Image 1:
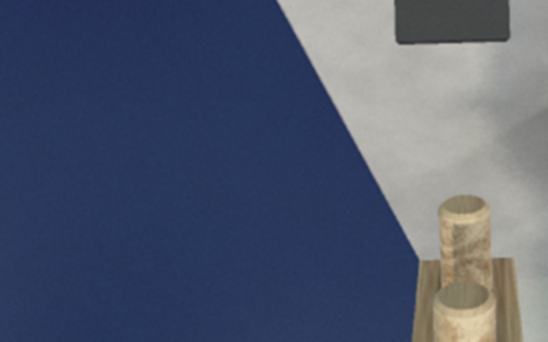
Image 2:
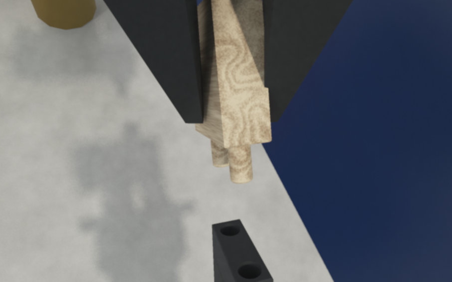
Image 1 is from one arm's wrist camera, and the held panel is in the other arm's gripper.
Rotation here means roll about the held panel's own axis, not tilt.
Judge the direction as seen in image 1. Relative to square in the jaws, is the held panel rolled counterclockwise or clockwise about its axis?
clockwise
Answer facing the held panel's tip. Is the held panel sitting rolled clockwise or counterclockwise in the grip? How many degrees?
17 degrees clockwise
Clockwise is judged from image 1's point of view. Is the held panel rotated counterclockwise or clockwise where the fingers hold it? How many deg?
17 degrees clockwise
